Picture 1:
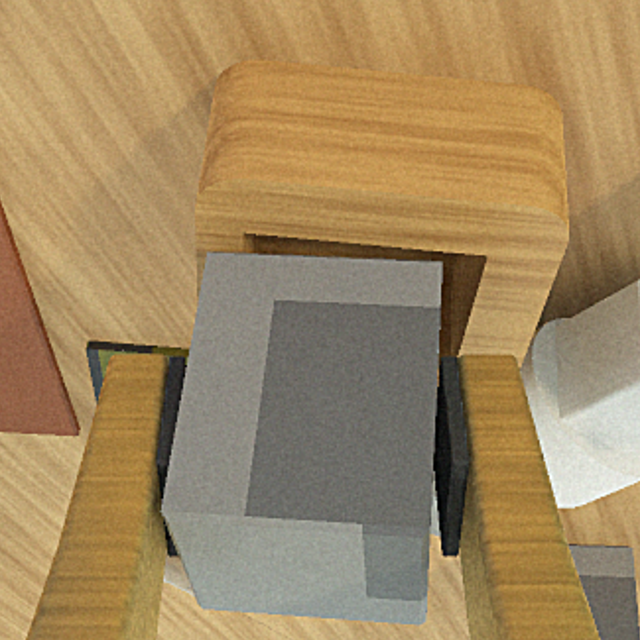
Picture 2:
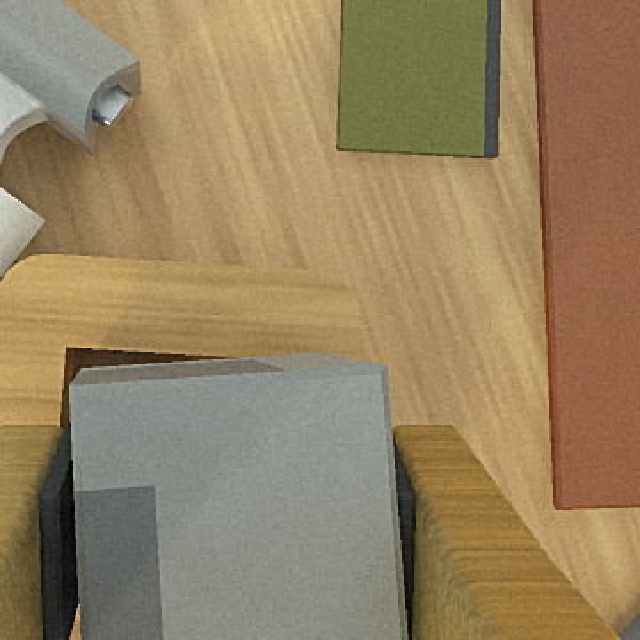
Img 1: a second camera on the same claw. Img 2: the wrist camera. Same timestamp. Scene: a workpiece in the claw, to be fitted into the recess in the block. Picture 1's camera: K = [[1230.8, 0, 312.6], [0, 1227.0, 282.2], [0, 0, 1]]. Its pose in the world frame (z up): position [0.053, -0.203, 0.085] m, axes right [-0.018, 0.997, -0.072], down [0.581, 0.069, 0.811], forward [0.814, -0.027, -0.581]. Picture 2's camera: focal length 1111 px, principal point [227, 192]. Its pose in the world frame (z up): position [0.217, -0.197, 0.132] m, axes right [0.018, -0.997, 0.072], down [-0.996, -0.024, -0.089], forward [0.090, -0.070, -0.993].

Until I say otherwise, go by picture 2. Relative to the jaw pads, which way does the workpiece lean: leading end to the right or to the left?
left
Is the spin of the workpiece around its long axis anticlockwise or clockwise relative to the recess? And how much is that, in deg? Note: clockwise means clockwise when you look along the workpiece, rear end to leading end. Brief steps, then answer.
Across its leading end, its midline runs from [94, 490] to [320, 472]
Matched to the recess, that would run from [94, 475] to [320, 486]
So it's rolled about 7° anticlockwise
=> anticlockwise, 7 deg
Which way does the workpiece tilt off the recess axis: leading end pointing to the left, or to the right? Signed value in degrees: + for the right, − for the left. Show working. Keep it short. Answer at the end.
Leading end at [208, 481]
30 mm back along its center line: [233, 525]
If it were straight, that would be at [225, 532]
The difference has a component of 7.4 px to the right
At about 10.12 px/mm, that's 7.4 / 10.12 = 0.7 mm
Its rear end leans asin(0.7 / 30) = 1° that way, so its leading end points to the left
=> -1
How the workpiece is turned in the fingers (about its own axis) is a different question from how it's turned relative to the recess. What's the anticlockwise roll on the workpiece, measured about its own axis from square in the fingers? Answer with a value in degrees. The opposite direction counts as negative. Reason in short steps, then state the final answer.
Across its leading end, its midline runs from [94, 490] to [320, 472]
Square in the fingers, that would run from [94, 482] to [320, 479]
So it's rolled about 4° anticlockwise
=> 4
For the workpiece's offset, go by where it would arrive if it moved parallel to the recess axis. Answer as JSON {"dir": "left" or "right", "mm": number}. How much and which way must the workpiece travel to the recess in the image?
{"dir": "left", "mm": 3.4}
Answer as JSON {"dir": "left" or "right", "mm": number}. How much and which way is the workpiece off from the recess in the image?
{"dir": "right", "mm": 3.4}
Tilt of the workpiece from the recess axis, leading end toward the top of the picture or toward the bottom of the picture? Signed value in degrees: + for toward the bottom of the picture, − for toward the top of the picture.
1
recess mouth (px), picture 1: [354, 312]
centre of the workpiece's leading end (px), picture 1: [330, 316]
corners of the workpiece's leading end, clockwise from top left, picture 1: [215, 251], [435, 260], [432, 373], [239, 363]
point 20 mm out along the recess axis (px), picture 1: [346, 440]
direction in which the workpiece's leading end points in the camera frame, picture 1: [0.10, -0.82, 0.56]
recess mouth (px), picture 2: [181, 480]
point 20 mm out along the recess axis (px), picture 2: [187, 511]
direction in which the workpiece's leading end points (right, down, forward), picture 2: [-0.10, 0.11, 0.99]
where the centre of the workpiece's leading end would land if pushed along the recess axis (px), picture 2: [208, 480]
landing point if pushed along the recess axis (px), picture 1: [330, 311]
